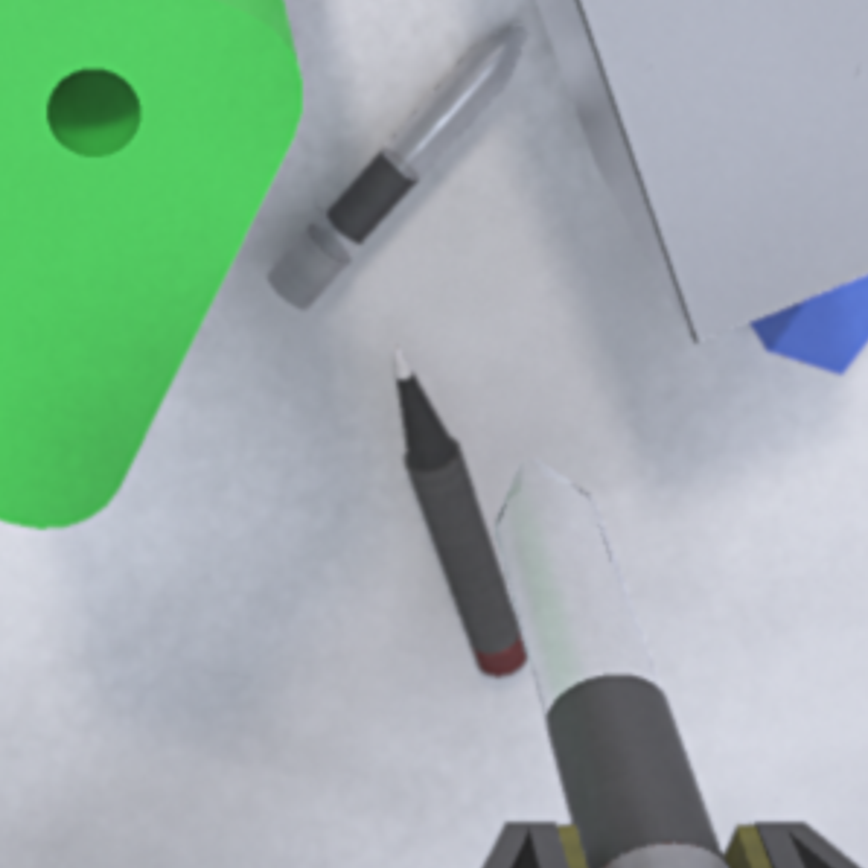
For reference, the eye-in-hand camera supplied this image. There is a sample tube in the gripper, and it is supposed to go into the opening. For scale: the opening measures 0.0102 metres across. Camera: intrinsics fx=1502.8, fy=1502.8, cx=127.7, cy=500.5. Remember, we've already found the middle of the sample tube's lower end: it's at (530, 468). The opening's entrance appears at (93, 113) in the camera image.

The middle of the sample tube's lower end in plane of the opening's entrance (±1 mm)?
No
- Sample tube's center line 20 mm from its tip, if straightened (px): (579, 609)
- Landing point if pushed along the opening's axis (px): (462, 274)

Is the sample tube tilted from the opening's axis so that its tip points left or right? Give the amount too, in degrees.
1.4 degrees right

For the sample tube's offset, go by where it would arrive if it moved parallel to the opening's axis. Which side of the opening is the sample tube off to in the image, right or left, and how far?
Right, 37 mm

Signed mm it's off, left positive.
-37 mm

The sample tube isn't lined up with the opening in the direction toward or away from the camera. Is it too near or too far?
Too far
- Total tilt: 1.5 degrees
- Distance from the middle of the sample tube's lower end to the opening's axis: 47 mm
